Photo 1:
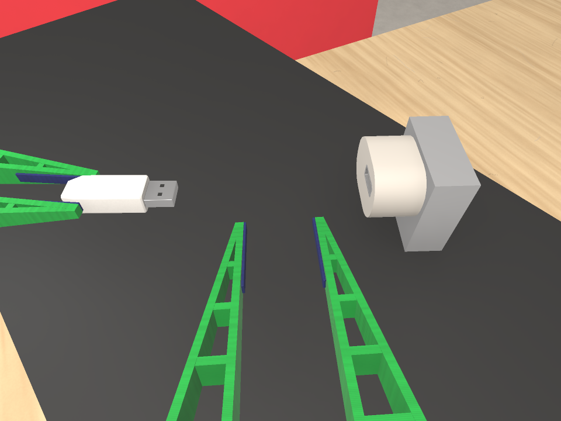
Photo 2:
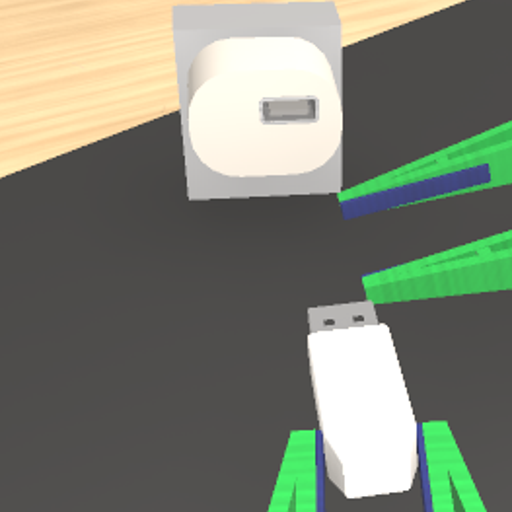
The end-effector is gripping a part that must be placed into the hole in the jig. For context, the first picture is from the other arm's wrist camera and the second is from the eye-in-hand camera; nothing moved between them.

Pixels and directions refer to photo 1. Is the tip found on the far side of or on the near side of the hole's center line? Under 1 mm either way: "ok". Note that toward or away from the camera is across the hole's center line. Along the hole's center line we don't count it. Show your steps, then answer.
Photo 1: tip at (175, 193), hole at (368, 180)
Photo 2: tip at (340, 313), hole at (289, 110)
Let g be the gap along the axis, d the offset away from photo 1's camera, and s the offset downward in photo 1
s ≈ 3.5 mm
In photo 1 it looks 81.2 mm out along the axis: 0.97 g + 0.23 d = 81.2
In photo 2 it looks 1.9 mm across the axis (right is positive): -0.78 d + 0.63 s = 1.9
Solving: g = 83.6 mm, d = 0.4 mm
Answer: ok
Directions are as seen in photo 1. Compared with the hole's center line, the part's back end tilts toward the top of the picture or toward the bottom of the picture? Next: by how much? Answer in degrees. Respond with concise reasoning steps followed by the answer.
Tip at (175, 193)
30 mm back along its center line: (105, 194)
If it were straight, that would be at (105, 195)
The difference has a component of 1.4 px toward the top of the picture
At about 2.33 px/mm, that's 1.4 / 2.33 = 0.6 mm
Its back end leans asin(0.6 / 30) = 1° that way, so its tip points toward the bottom of the picture
Answer: up, 1 degree
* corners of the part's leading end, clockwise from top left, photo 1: (176, 180), (178, 187), (174, 207), (172, 200)
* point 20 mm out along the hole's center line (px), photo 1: (322, 181)
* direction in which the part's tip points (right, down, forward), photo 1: [1.00, -0.01, 0.03]
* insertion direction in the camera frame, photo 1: [1.00, -0.03, 0.01]
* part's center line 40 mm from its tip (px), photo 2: (372, 452)
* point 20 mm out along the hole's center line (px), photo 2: (296, 147)
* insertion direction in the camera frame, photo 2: [-0.14, -0.63, 0.77]
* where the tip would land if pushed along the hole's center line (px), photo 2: (299, 119)
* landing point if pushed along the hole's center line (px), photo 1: (368, 188)
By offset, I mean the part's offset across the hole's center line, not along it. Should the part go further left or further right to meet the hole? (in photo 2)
left
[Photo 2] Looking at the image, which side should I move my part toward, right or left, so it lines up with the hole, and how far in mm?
Left, 1.9 mm
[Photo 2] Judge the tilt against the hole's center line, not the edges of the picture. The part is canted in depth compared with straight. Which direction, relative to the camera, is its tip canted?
Away from the camera
